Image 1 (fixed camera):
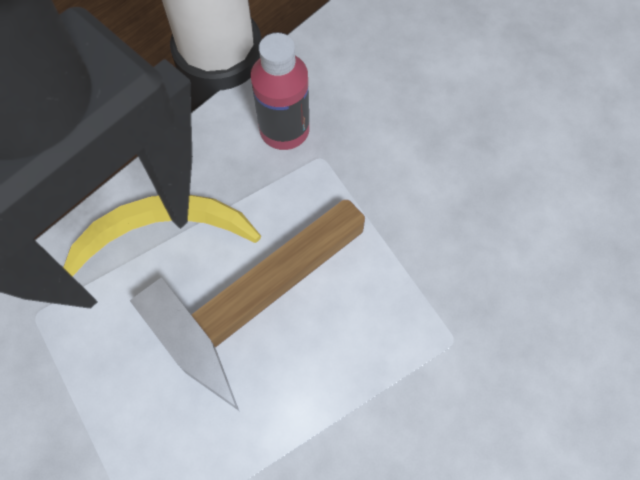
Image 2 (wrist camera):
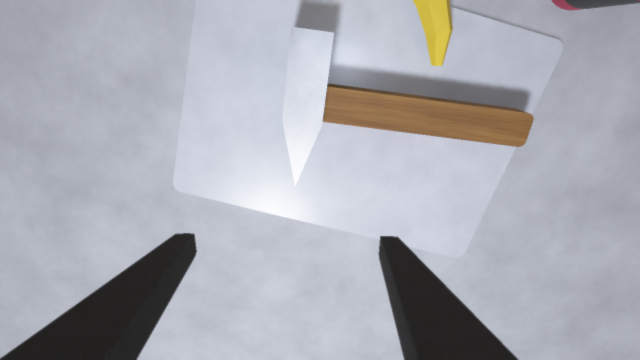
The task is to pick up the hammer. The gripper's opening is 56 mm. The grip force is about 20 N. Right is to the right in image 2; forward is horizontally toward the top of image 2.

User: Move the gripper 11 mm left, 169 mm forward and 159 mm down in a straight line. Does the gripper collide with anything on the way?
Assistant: No
